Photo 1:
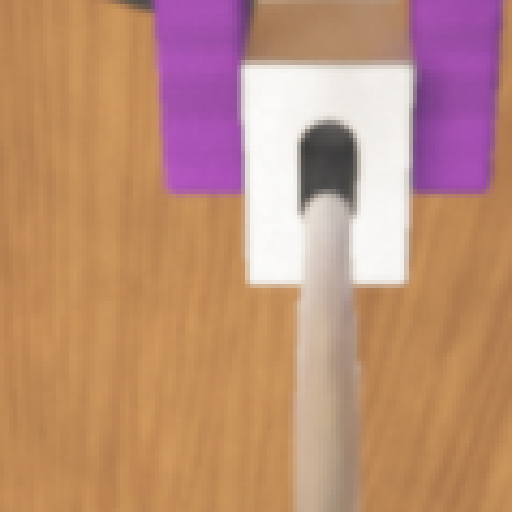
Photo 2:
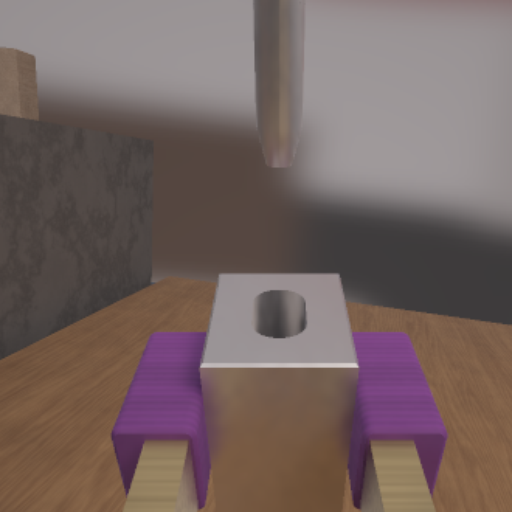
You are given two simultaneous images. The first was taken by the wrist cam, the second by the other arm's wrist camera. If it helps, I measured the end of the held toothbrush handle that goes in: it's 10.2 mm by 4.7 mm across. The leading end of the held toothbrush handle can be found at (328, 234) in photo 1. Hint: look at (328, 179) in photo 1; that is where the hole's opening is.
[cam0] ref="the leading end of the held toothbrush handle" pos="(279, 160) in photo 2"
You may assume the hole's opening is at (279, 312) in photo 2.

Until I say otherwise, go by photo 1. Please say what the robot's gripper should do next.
It's lined up and straight, so push it straight in.
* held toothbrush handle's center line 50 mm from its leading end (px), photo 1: (327, 453)
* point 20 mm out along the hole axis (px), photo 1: (328, 235)
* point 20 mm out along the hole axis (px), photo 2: (279, 154)
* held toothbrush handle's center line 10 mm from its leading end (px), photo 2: (279, 54)
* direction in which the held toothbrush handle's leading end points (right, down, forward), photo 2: [0.00, 0.80, 0.60]
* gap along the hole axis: 19 mm
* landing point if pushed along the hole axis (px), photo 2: (279, 312)
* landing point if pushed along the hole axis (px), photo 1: (328, 179)
